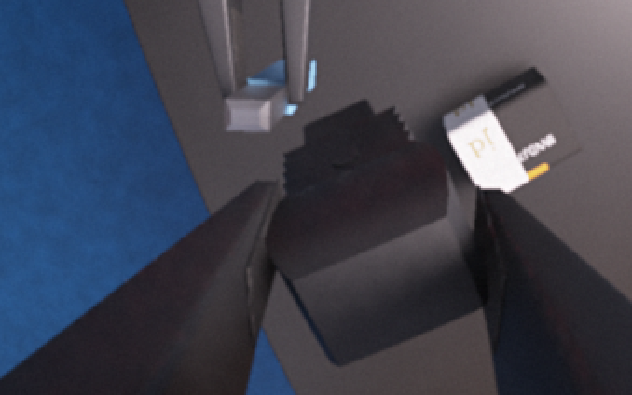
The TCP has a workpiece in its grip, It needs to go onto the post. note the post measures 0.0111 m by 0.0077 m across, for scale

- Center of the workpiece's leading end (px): (345, 136)
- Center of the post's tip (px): (245, 116)
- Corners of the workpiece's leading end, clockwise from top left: (301, 125), (367, 97), (389, 147), (324, 174)
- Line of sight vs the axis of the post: 15°
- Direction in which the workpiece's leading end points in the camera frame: [-0.12, -0.23, 0.97]

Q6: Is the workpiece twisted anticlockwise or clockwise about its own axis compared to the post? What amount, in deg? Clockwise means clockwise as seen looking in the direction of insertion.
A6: Anticlockwise, 24°

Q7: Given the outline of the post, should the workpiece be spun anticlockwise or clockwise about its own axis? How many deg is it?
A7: Clockwise, 24°

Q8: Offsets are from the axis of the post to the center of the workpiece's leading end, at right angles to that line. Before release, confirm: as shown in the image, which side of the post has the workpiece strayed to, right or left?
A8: Right

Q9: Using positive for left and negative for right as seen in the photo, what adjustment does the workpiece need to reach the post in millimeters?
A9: +24.5 mm

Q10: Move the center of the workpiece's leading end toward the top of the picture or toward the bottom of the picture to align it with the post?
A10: Up

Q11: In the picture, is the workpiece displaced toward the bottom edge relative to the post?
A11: Yes

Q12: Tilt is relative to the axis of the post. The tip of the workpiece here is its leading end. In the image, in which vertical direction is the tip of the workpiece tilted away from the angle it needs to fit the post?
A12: Up

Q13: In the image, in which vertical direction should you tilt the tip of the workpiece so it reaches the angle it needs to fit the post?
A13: Down

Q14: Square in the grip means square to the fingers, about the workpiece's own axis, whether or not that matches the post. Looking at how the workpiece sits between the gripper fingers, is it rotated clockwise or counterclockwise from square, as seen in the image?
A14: Counterclockwise

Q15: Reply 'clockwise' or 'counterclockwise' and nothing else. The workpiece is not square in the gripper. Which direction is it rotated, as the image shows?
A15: counterclockwise

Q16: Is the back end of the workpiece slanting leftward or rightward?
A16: It slants rightward.

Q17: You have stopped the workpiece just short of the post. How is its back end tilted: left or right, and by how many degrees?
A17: Right, 8°
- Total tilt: 10°
